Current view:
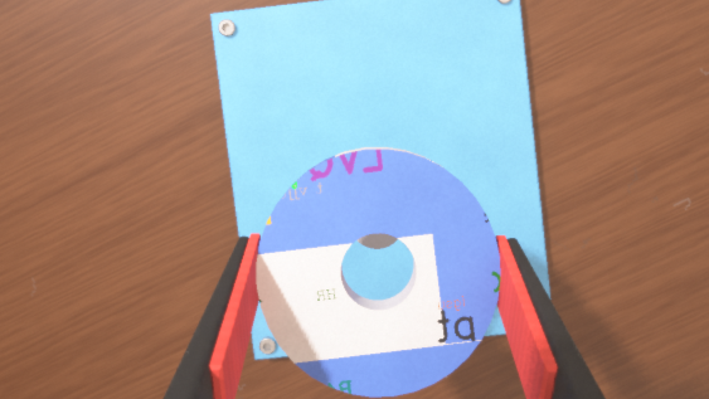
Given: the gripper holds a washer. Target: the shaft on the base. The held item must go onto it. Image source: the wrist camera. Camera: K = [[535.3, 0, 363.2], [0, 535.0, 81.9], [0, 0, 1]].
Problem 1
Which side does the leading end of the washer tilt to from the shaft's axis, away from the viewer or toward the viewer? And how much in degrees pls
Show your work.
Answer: If it were straight, the washer would be seen about 21° from end-on
It's seen about 16° from end-on
Its rear end leans 21 - 16 = 5° toward the viewer, so its leading end points away from the viewer
Answer: 5° away
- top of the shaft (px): (376, 222)
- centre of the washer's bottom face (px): (377, 263)
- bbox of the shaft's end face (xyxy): [349, 194, 404, 249]
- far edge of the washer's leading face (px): (379, 382)
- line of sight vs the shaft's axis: 17°
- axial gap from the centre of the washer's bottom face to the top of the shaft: 27.4 mm
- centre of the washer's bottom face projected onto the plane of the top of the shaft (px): (377, 222)
